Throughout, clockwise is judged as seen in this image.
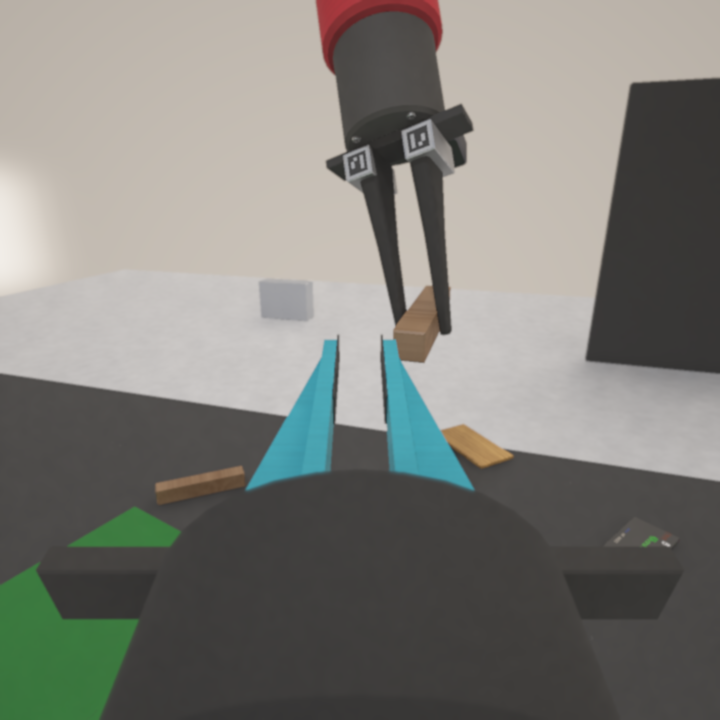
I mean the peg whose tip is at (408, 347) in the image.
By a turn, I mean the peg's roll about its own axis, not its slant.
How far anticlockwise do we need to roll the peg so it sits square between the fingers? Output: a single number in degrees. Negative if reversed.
18

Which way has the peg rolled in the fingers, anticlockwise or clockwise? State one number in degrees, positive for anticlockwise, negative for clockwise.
-18
